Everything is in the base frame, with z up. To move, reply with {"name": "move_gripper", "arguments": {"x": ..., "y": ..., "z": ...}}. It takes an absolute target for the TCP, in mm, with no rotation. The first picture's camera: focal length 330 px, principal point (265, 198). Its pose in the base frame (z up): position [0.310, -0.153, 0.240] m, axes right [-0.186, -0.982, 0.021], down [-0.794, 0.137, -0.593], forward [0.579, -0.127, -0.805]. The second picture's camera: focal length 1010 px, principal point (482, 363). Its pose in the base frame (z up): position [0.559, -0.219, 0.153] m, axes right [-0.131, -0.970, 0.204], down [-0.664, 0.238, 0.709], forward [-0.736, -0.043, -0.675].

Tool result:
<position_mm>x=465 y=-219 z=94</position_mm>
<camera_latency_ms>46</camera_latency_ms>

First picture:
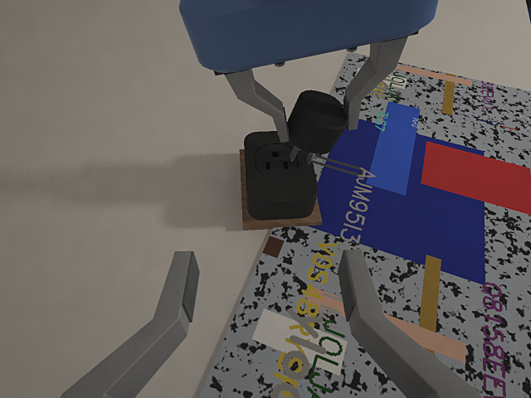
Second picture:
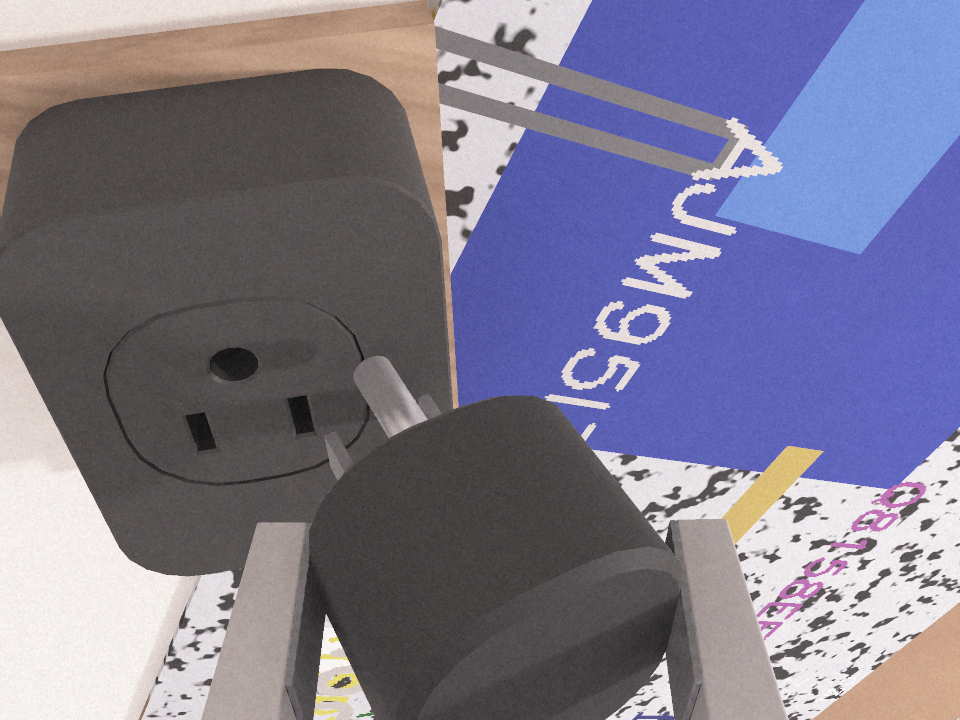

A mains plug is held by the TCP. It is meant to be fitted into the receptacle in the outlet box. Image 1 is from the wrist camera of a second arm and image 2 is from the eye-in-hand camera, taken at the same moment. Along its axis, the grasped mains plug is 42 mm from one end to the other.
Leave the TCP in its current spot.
{"name": "move_gripper", "arguments": {"x": 465, "y": -219, "z": 94}}
